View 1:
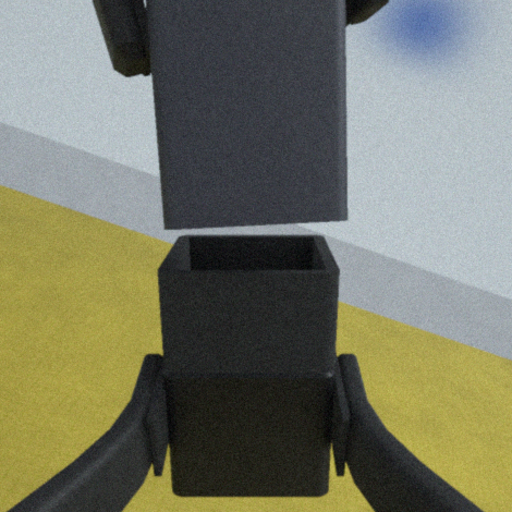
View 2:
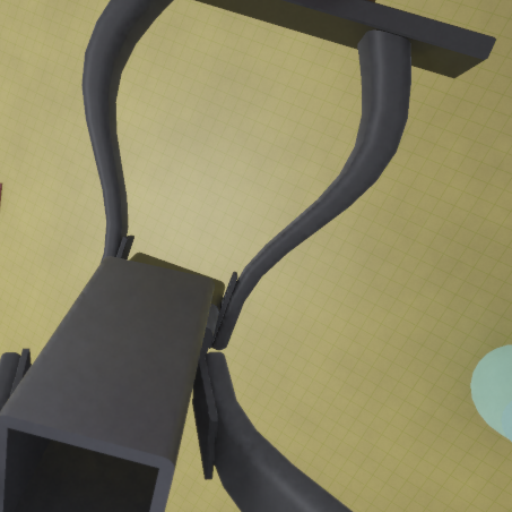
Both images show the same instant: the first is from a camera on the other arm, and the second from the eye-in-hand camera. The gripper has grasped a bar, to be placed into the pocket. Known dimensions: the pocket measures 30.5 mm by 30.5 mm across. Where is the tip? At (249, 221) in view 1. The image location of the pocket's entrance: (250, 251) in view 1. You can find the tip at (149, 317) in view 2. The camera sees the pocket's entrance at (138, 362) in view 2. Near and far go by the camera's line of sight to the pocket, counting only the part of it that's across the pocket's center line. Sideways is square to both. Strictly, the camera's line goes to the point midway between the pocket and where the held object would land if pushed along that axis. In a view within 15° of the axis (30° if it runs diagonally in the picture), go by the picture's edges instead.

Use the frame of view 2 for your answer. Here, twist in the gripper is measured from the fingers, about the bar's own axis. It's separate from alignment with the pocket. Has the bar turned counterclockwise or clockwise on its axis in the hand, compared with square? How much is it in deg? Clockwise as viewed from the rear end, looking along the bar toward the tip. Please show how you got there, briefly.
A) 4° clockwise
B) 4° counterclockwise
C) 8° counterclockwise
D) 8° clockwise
Across its tip, its midline runs from (96, 304) to (204, 329)
Square in the fingers, that would run from (96, 311) to (205, 322)
So it's rolled about 8° clockwise
Answer: D
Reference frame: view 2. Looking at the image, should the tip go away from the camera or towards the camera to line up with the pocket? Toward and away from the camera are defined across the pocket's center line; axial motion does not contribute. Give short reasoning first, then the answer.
View 2: tip at (149, 317), pocket at (138, 362)
View 1: tip at (249, 221), pocket at (250, 251)
Let g be the gap along the axis, d the offset away from view 2's camera, and s the offset to the right in view 2
s ≈ -3.3 mm
In view 2 it looks -12.2 mm out along the axis: 0.43 g + 0.9 d + 0.02 s = -12.2
In view 1 it looks 5.4 mm out along the axis: 0.97 g + 0.23 d + 0.04 s = 5.4
Solving: g = 10.0 mm, d = -18.3 mm
Answer: away
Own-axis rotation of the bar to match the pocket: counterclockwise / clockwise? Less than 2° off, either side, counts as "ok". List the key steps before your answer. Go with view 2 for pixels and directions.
Across its tip, its midline runs from (96, 304) to (204, 329)
Matched to the pocket, that would run from (97, 299) to (202, 335)
So it's rolled about 7° counterclockwise
Answer: clockwise
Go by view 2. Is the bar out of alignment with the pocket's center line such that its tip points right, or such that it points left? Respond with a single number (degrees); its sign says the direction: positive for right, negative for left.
-4
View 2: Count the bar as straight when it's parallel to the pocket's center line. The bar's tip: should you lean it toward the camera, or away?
away
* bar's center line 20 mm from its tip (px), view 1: (244, 106)
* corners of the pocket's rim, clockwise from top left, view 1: (188, 236), (313, 236), (326, 269), (170, 269)
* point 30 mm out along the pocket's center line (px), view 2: (114, 408)
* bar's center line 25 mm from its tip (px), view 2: (130, 364)
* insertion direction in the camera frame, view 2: [0.24, -0.33, 0.91]
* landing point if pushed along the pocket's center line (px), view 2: (156, 306)
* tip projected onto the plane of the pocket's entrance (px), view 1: (250, 274)
